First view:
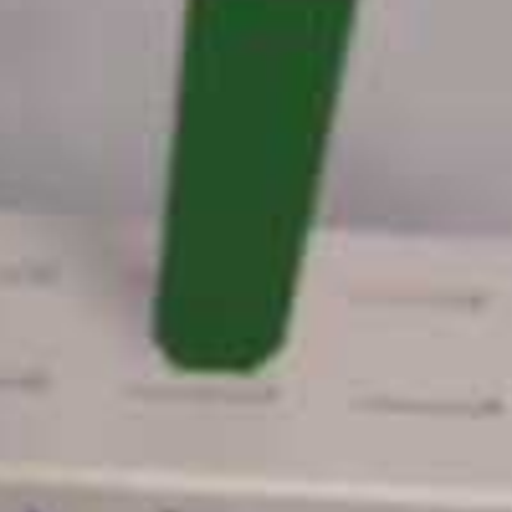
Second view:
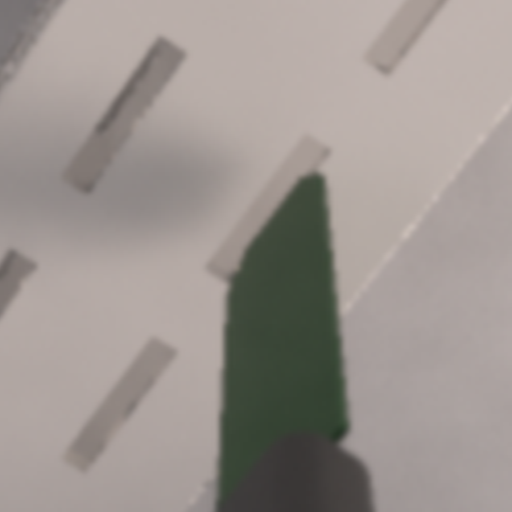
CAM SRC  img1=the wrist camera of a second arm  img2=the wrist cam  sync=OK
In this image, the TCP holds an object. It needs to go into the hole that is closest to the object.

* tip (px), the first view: [213, 372]
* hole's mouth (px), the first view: [200, 387]
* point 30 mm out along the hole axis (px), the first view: [221, 253]
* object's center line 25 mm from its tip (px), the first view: [230, 260]
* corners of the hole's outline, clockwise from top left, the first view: [126, 372], [275, 381], [276, 402], [125, 393]
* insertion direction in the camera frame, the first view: [-0.05, 0.60, 0.80]
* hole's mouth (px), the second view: [266, 210]
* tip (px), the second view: [274, 213]
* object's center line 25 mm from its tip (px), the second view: [276, 291]
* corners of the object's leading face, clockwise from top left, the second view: [300, 176], [303, 178], [249, 249], [245, 247]
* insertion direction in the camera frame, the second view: [-0.01, -0.42, 0.91]
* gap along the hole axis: 4 mm
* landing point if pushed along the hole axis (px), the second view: [274, 202]
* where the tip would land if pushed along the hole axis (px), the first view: [210, 388]
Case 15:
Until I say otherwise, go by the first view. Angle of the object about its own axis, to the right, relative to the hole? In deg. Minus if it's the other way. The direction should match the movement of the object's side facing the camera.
0
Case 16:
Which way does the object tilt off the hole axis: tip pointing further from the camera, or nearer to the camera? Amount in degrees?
0 degrees
